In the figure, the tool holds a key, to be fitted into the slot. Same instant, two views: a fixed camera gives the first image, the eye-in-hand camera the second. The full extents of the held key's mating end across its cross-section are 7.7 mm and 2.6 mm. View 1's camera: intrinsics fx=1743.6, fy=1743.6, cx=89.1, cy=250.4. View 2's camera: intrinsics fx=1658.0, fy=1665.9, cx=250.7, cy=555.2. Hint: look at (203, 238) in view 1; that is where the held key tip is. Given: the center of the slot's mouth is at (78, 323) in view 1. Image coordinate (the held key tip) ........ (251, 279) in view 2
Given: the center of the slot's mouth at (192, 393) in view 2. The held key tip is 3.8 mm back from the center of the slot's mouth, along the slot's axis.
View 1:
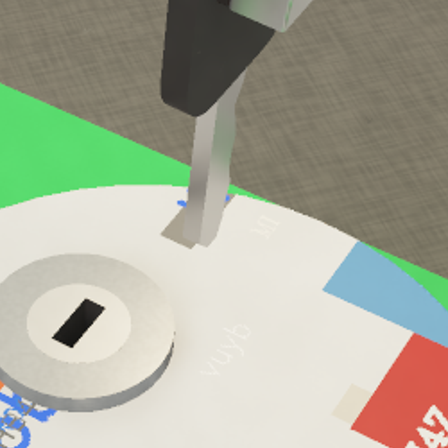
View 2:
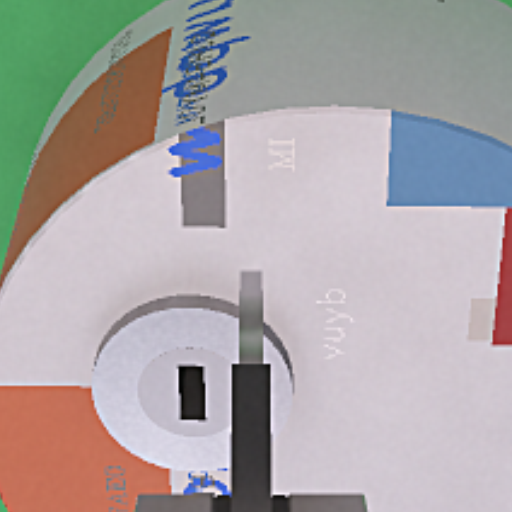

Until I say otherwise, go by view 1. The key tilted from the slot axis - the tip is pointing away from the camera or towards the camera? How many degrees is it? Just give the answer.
away, 1 deg
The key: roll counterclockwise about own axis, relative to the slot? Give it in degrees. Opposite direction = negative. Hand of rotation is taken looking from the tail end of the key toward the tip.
-1
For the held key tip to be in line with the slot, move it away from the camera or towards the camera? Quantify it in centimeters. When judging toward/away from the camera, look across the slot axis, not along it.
towards, 1.29 cm
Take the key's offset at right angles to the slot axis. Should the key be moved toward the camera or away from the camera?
toward the camera
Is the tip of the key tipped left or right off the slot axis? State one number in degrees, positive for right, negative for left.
-2
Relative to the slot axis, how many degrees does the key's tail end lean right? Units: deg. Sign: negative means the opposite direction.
2
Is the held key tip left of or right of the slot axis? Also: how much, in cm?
right, 1.58 cm
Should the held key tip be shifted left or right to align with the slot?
left
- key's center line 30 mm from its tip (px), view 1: (225, 71)
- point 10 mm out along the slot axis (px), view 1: (79, 271)
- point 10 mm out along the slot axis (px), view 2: (186, 442)
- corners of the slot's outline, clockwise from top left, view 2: (178, 365), (204, 365), (206, 420), (180, 419)
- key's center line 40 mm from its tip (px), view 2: (251, 506)
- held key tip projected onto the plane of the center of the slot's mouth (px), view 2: (252, 261)
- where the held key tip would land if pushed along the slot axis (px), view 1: (201, 257)
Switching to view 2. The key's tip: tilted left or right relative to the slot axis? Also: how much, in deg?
left, 2 deg
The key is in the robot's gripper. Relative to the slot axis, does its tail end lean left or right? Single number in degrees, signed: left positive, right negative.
-2
